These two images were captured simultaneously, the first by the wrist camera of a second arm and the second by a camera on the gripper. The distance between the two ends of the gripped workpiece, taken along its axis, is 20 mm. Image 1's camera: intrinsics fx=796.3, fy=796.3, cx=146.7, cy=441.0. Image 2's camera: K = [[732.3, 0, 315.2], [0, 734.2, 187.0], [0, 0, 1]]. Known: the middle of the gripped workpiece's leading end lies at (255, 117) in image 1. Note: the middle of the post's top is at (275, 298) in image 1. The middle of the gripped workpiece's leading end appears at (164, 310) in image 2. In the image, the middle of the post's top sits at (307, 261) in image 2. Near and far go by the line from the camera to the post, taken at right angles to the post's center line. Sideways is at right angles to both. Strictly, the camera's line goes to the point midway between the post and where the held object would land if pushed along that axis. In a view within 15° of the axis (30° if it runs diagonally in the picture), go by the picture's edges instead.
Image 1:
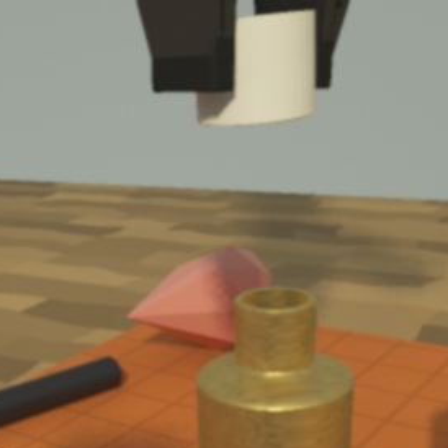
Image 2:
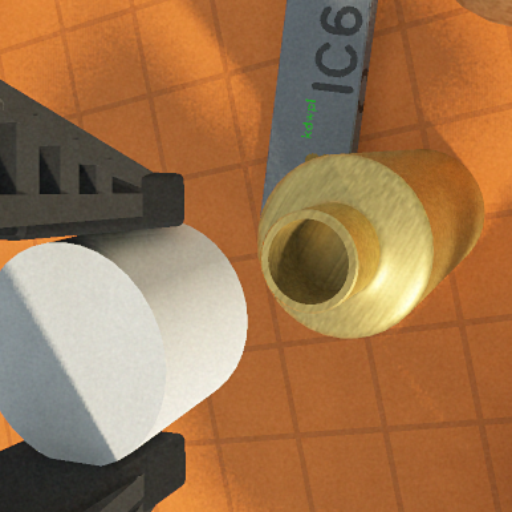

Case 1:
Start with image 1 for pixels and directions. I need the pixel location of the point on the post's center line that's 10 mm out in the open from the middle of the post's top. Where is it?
(275, 256)
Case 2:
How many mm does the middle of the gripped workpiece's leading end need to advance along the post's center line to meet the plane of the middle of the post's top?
39.7 mm
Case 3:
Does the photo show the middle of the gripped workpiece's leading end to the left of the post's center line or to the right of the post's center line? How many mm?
Left, 4.8 mm
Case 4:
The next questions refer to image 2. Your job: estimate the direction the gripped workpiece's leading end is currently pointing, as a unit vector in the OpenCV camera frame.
[0.35, -0.10, 0.93]
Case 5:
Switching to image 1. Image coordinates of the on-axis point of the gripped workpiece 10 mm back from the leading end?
(253, 67)
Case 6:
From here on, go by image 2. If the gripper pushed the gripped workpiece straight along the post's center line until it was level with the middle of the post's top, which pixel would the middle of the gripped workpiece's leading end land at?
(278, 263)
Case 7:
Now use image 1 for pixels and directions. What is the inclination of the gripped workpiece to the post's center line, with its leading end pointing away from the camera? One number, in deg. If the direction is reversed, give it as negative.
1.0
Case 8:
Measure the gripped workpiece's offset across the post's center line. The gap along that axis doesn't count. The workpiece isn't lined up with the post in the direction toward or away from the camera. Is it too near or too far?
Too far
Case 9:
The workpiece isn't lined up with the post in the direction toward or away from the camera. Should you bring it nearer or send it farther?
Nearer
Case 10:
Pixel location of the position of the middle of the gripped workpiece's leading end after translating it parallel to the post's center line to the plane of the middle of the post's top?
(255, 294)
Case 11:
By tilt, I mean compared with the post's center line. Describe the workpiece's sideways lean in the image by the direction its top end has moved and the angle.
Left, 1.8°
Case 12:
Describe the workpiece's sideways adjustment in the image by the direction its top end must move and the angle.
Right, 1.8°
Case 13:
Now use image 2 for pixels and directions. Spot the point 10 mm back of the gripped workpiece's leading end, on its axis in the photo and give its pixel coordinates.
(119, 331)
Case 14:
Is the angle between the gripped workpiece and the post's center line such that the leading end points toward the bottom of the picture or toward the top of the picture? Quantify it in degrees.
Up, 1.5°
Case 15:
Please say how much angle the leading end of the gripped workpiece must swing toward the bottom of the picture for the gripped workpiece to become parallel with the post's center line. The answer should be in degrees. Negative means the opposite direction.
1.5
